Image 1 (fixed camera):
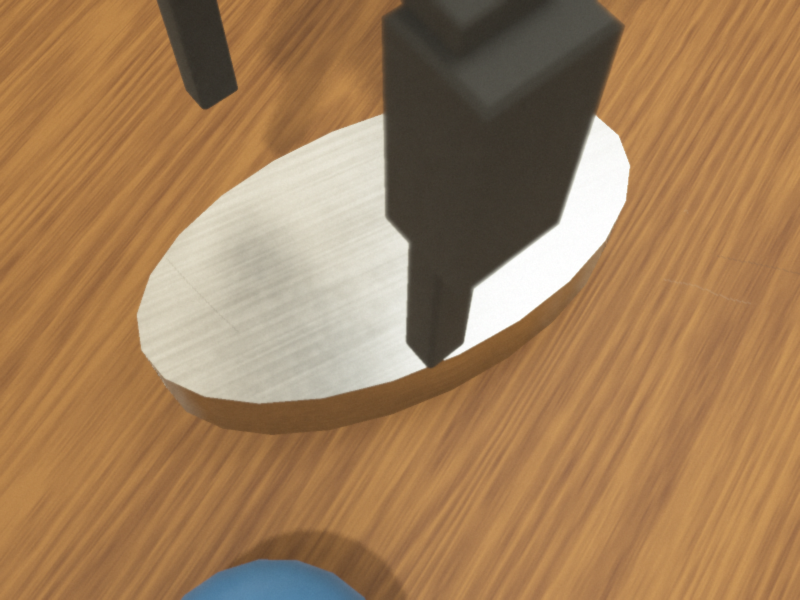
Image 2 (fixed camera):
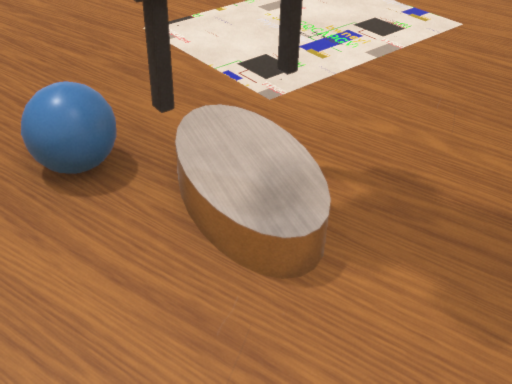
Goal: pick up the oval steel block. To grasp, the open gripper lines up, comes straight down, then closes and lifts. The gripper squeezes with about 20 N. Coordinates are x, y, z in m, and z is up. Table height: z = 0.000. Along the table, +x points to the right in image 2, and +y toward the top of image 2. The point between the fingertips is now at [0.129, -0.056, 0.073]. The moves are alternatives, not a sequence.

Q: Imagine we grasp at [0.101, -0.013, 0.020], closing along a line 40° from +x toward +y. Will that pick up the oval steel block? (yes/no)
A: no

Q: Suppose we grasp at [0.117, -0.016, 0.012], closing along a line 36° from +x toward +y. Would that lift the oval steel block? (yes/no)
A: no
